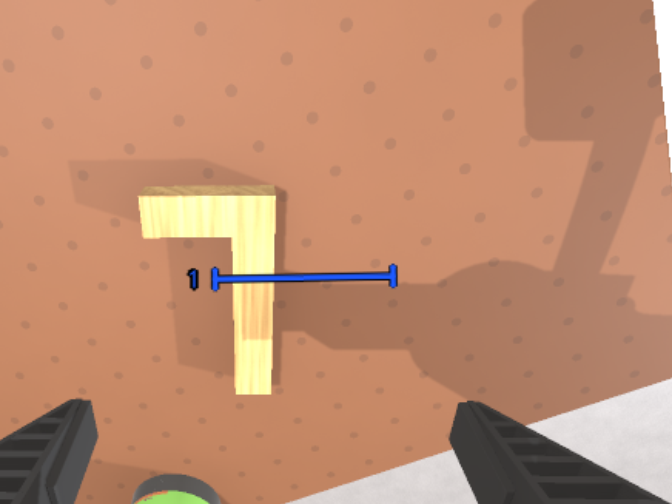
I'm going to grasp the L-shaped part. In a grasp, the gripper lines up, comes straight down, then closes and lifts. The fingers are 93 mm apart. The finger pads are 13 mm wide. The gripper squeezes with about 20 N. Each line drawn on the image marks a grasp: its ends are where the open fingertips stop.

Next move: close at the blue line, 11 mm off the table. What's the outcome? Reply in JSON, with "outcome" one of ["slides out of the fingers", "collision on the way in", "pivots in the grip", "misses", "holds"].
{"outcome": "holds"}
